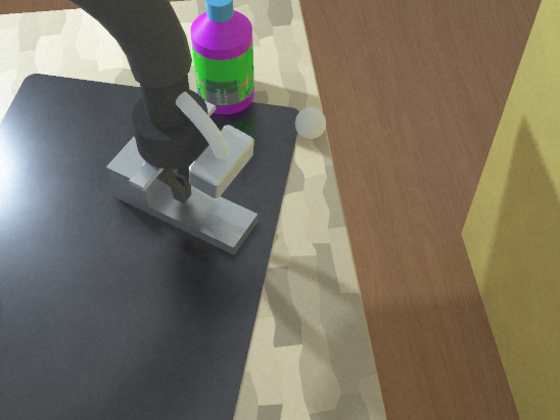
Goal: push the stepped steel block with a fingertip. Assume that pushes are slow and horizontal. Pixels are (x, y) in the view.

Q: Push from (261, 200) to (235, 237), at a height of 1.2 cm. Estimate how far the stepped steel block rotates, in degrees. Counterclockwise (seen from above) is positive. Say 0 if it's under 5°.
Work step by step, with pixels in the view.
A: In the view, it goes mostly down.
The center of mass is at (165, 190).
The push's line passes right of the center of mass.
Pushing down, right of the center of mass, turns it clockwise.
Answer: -21
